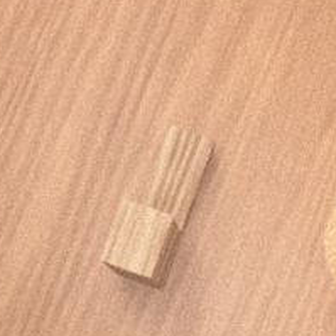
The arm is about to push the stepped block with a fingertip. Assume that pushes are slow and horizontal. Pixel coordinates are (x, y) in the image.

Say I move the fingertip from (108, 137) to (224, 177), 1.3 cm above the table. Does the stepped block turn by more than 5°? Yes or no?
Yes

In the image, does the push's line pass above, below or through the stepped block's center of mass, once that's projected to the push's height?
Above it

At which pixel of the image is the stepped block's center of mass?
(154, 226)

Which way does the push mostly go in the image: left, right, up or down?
right
